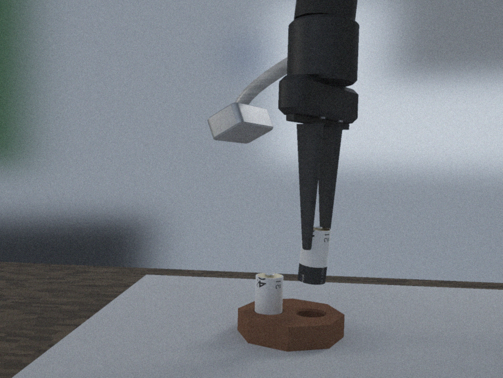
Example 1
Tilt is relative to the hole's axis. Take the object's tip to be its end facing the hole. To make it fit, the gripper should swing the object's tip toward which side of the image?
Right
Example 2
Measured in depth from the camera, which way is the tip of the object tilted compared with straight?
Away from the camera
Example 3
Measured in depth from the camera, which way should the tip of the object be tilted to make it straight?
Toward the camera
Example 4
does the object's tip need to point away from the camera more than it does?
no
